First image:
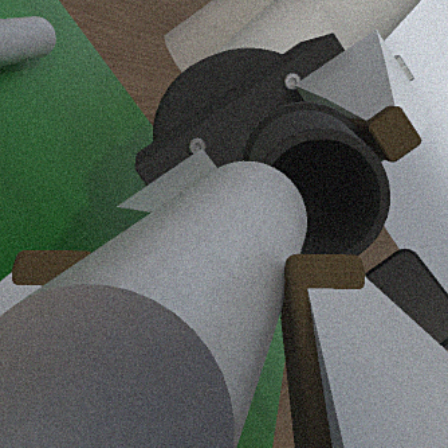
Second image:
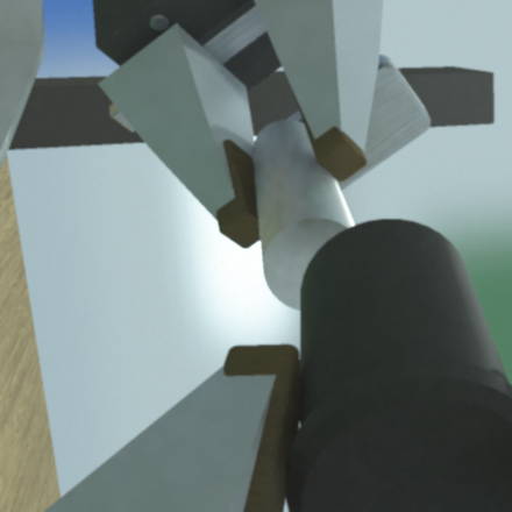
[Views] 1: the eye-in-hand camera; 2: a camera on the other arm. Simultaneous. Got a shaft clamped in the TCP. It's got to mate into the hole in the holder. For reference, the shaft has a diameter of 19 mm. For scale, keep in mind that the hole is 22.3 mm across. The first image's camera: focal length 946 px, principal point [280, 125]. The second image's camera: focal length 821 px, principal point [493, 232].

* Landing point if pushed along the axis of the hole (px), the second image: [318, 347]
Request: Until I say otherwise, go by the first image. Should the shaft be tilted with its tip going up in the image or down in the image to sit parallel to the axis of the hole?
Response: Up
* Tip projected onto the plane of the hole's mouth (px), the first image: [245, 191]
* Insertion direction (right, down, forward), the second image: [0.21, 0.44, -0.87]
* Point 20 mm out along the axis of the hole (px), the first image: [331, 220]
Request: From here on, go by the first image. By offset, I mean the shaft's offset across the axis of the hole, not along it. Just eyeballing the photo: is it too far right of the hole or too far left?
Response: It's too far left.
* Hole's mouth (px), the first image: [321, 198]
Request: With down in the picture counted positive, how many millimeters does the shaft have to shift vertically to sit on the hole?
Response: 1.5 mm
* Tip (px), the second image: [315, 265]
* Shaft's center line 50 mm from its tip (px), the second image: [296, 189]
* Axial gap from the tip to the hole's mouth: 27.1 mm
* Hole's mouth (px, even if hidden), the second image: [386, 293]
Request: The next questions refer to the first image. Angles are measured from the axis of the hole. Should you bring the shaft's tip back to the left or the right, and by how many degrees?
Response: The left, 7°
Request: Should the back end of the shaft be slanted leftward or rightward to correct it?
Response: It should be slanted rightward.
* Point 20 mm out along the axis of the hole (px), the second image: [375, 235]
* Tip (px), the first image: [246, 221]
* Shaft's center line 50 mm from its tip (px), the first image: [190, 296]
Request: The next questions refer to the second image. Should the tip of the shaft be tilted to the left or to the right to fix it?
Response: The tip should be tilted to the left.
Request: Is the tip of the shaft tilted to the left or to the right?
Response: The tip is tilted to the right.
